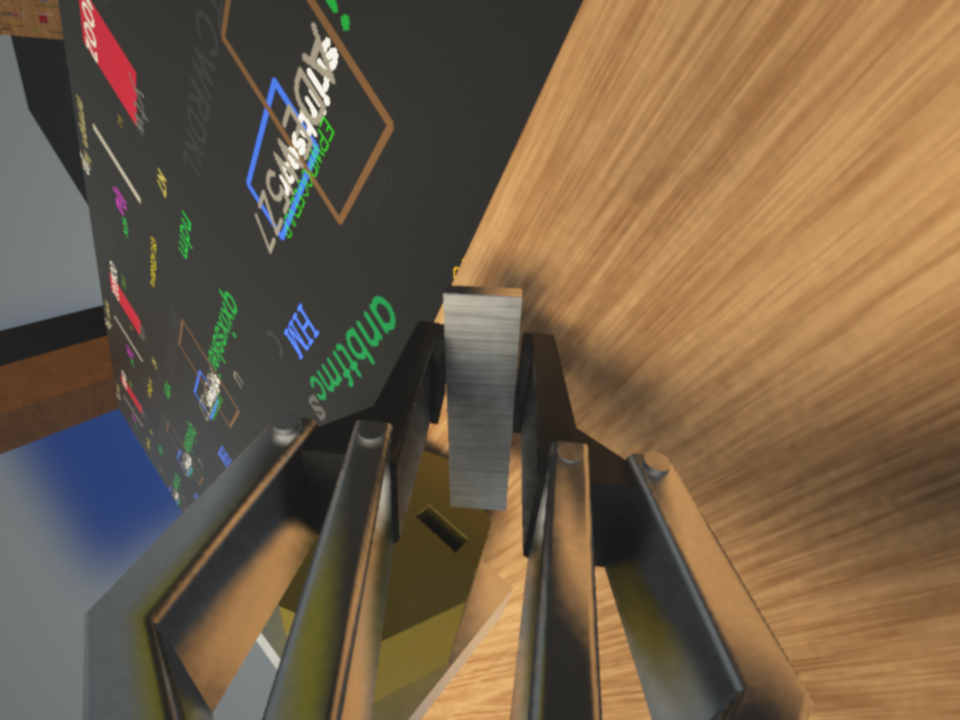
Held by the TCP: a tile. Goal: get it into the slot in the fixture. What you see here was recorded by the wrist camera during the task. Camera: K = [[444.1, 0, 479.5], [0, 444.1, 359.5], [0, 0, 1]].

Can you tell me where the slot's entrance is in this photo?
(441, 527)

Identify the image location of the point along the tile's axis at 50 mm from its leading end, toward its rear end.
(481, 388)

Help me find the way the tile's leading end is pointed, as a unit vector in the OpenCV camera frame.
[-0.02, 0.83, 0.56]

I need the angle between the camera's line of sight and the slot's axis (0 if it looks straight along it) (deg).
32°

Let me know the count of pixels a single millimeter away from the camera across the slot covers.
2.3

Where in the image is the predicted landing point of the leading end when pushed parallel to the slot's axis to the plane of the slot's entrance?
(468, 542)

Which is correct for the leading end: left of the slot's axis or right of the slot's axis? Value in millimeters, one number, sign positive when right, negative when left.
11.2

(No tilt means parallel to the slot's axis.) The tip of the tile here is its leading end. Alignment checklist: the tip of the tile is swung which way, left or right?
right

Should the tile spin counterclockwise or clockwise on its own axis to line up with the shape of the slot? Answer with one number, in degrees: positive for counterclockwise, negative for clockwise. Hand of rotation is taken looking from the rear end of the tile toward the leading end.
-35

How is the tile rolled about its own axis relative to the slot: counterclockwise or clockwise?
Counterclockwise

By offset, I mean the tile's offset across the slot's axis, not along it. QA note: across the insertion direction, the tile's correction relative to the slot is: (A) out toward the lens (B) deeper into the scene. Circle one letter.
B

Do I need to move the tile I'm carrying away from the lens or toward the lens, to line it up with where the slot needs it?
I need to move it away from the lens.

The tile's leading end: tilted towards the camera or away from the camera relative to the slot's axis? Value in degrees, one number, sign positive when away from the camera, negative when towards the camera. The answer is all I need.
-2
